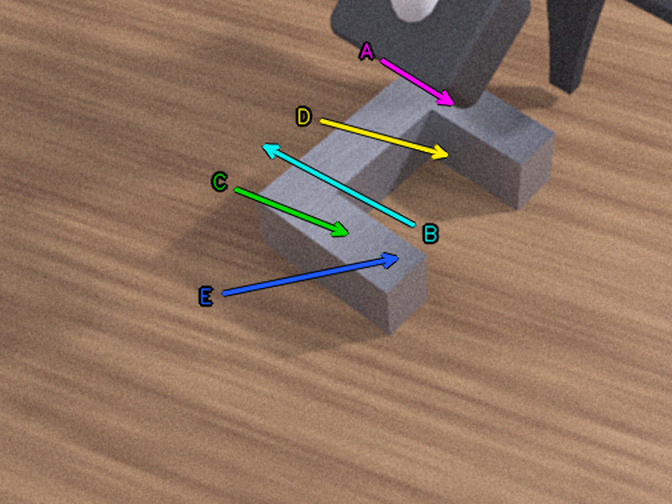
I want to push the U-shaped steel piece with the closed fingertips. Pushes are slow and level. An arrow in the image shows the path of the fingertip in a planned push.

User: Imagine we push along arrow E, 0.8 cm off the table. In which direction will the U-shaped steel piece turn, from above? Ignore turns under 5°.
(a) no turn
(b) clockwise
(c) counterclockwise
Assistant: c
